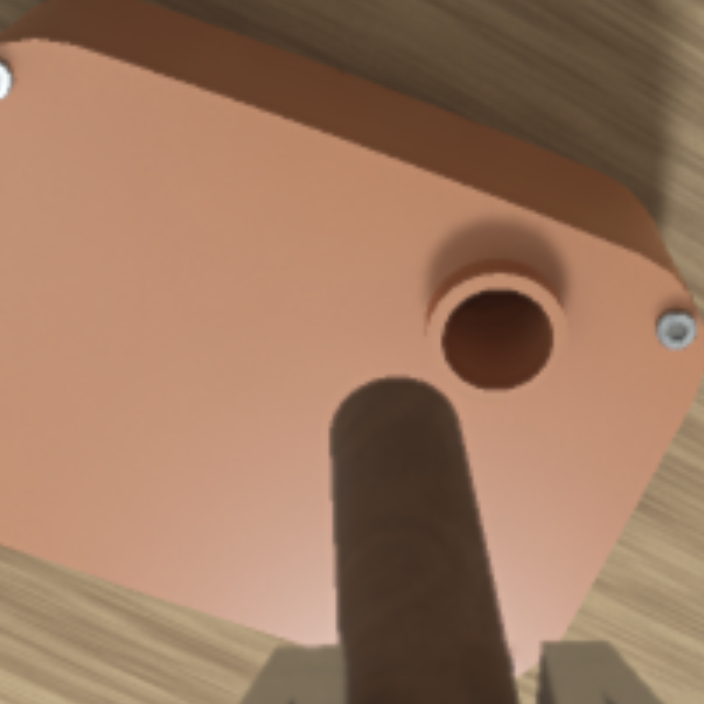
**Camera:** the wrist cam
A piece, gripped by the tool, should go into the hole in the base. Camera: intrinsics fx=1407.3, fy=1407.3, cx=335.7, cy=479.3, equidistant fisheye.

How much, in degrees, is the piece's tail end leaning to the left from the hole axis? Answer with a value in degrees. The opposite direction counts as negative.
-3.3

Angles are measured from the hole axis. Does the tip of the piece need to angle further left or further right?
Further right

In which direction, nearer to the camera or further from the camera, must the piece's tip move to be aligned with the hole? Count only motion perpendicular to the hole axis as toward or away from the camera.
Further

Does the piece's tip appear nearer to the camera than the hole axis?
Yes

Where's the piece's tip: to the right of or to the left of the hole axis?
Left

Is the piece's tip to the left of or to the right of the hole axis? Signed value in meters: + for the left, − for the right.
0.0087

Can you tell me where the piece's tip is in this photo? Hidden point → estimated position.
[394, 432]

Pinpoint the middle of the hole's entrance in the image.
[497, 340]

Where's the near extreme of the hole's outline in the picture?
[493, 288]

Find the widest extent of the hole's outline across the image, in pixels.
112 px

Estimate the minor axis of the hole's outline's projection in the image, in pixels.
102 px

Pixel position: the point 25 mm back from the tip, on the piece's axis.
[423, 657]

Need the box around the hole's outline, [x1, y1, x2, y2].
[441, 288, 553, 391]

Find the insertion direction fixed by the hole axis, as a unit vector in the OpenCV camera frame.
[0.03, -0.49, 0.87]

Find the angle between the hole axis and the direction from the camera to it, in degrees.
24.2°

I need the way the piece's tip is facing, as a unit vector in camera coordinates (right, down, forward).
[-0.02, -0.49, 0.87]

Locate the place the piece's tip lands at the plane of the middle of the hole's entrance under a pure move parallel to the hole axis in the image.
[393, 230]
